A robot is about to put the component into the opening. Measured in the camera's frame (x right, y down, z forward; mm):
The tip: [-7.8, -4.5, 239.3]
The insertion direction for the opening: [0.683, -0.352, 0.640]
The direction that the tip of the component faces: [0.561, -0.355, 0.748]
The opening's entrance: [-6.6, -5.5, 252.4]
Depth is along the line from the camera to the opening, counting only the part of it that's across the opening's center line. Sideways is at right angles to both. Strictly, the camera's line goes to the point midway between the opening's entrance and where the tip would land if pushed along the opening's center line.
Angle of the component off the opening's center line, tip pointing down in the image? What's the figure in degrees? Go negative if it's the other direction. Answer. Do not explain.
-3

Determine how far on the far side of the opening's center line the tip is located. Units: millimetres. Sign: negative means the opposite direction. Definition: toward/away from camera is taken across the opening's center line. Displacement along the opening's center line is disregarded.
-9.1

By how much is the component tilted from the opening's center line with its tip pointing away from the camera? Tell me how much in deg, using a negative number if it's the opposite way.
9
